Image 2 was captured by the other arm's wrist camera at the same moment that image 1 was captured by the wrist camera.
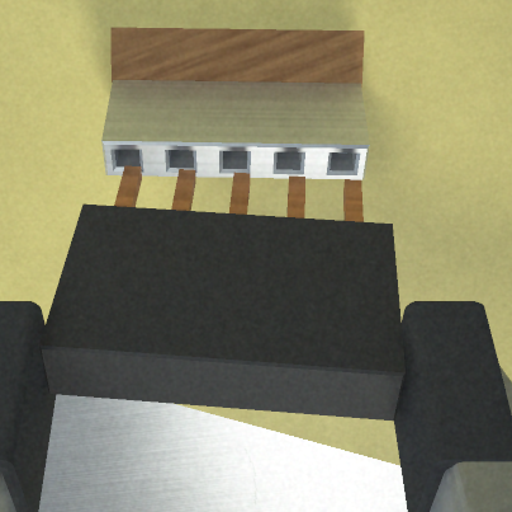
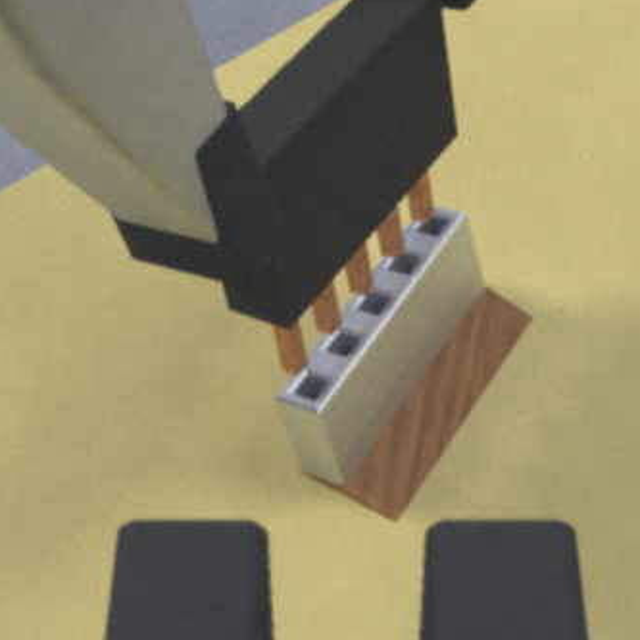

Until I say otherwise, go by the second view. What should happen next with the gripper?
Swing the held pin connector's rear end 5 degrees left, pivoting on its leading end. Shift the held pin connector 1.0 mm right and 0.5 mm farther from the camera. Then guide it straight in.
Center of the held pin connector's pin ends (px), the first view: [242, 179]
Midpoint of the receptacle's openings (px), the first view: [235, 162]
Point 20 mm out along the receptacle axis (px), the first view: [233, 268]
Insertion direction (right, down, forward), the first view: [0.02, -0.68, 0.73]
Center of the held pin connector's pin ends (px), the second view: [362, 288]
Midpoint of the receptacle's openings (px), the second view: [373, 300]
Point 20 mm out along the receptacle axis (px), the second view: [338, 187]
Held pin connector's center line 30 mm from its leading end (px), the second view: [327, 104]
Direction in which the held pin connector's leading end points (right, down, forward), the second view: [0.14, 0.76, 0.63]
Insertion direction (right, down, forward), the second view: [0.23, 0.74, 0.63]
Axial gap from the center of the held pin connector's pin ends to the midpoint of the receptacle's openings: 3.1 mm
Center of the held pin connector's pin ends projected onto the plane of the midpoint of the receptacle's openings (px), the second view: [367, 305]
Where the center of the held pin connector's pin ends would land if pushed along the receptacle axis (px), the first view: [242, 164]
